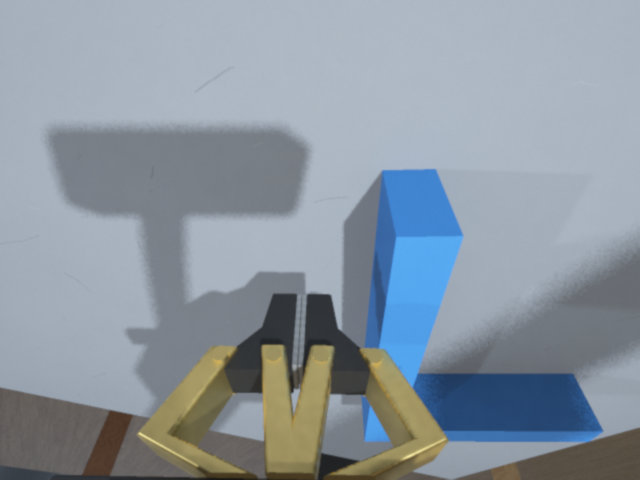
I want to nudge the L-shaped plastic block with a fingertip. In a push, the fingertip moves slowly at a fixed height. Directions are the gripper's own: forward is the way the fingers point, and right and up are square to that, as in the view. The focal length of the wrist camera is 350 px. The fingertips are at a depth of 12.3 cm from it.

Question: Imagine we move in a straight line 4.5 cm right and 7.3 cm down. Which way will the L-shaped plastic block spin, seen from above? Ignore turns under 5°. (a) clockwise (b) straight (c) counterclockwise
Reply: b

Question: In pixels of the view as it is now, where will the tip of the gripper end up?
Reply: (397, 396)
